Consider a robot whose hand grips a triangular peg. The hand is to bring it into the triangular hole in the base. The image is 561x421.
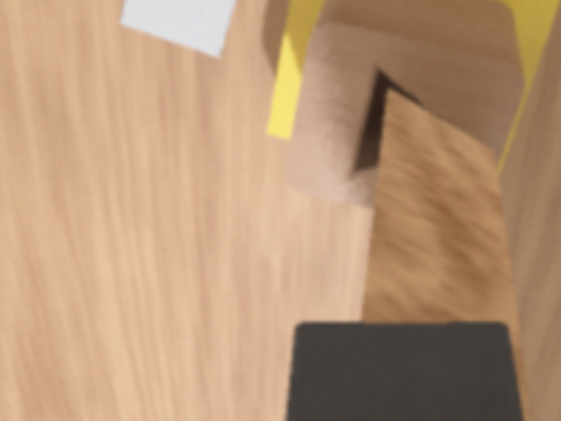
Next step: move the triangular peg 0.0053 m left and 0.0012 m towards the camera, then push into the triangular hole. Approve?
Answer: Not yet. Tilt the triangular peg's back end 6 degrees away from the camera, pivoting on its tip. Turn it 12 degrees clockwise, as seen from its back end. Then make that move, and slide it straight in.
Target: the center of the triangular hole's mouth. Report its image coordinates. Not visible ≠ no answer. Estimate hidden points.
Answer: (399, 132)
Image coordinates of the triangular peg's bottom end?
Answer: (422, 147)
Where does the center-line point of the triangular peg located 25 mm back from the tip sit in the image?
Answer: (421, 205)
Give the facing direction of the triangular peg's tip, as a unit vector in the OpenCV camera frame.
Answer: [0.07, -0.43, 0.90]
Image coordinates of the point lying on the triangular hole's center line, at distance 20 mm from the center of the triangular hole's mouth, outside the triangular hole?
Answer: (393, 184)
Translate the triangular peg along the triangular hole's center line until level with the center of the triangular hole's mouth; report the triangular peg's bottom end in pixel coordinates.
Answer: (423, 139)
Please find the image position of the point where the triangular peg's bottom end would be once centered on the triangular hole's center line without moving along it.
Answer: (399, 140)
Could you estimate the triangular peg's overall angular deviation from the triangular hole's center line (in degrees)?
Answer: 6 degrees
